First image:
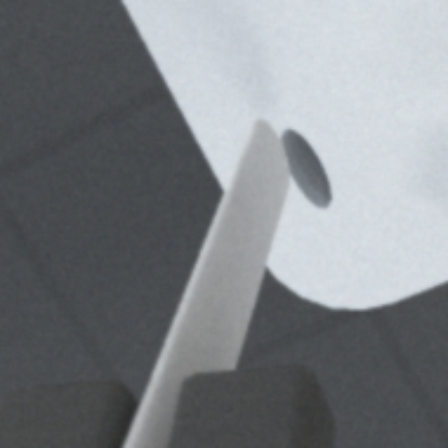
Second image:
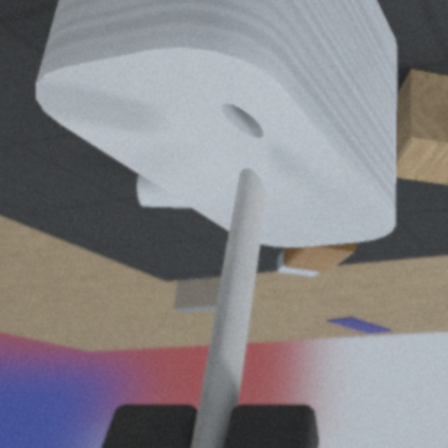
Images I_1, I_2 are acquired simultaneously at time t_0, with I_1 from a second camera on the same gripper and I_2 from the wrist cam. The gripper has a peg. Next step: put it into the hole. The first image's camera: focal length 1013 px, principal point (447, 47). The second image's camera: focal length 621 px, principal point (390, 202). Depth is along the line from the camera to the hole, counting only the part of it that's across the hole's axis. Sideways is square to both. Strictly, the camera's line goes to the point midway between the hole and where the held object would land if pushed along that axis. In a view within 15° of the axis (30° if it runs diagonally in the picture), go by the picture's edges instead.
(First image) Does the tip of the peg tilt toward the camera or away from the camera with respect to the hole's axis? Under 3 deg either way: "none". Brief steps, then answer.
If it were straight, the peg would be seen about 24° from end-on
It's seen about 37° from end-on
Its rear end leans 37 - 24 = 13° away from the camera, so its tip points toward the camera
Answer: Toward

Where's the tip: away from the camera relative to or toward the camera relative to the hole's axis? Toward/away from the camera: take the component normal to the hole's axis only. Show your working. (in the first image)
The first image: tip at (269, 160), hole at (306, 169)
The second image: tip at (252, 189), hole at (243, 121)
Let g be the gap along the axis, d the offset away from the first image's camera, and s the offset to the right in the first image
s ≈ -3.5 mm
In the first image it looks 0.8 mm out along the axis: 0.4 g + 0.92 d + 0.04 s = 0.8
In the second image it looks 8.9 mm out along the axis: 0.87 g - 0.45 d - 0.18 s = 8.9
Solving: g = 8.2 mm, d = -2.5 mm
Answer: Toward

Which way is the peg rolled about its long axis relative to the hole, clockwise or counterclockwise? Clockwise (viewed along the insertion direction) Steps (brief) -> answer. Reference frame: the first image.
Across its tip, its midline runs from (252, 161) to (286, 158)
Matched to the hole, that would run from (254, 166) to (285, 154)
So it's rolled about 17° clockwise
Answer: Clockwise
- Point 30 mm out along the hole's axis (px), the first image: (229, 315)
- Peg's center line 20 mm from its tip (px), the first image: (218, 310)
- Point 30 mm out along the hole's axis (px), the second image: (216, 347)
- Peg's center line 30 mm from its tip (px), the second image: (218, 411)
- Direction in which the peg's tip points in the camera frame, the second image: [-0.01, -0.80, 0.60]
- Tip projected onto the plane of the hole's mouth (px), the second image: (258, 136)
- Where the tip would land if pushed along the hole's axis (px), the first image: (287, 132)

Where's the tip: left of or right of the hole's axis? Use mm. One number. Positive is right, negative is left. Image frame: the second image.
+2.2

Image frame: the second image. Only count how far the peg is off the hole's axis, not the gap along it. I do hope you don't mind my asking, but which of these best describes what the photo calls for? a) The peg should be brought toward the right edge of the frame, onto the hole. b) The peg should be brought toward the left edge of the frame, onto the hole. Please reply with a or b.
b

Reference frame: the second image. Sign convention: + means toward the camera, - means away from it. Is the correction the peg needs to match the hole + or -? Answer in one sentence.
The correction is +.
